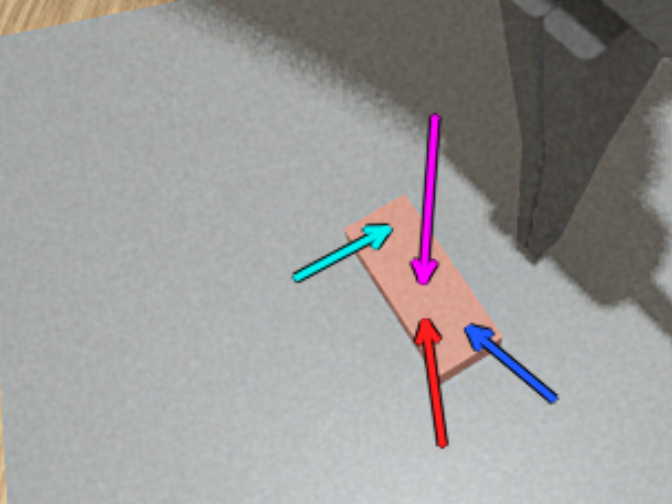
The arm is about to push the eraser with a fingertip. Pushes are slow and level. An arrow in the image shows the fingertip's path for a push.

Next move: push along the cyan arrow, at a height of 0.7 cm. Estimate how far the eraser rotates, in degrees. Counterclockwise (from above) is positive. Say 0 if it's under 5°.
-27
